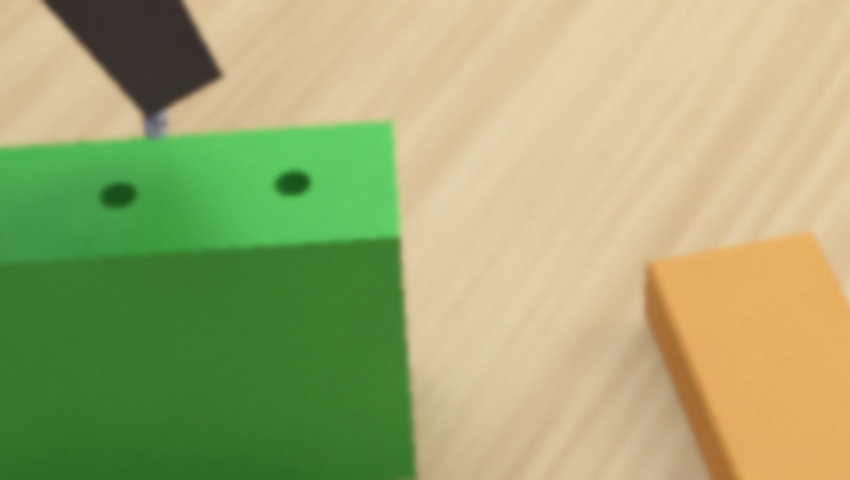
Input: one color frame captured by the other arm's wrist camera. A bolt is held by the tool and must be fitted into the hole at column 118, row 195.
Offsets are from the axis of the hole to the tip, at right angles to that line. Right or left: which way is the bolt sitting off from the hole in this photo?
right
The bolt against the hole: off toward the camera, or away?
away
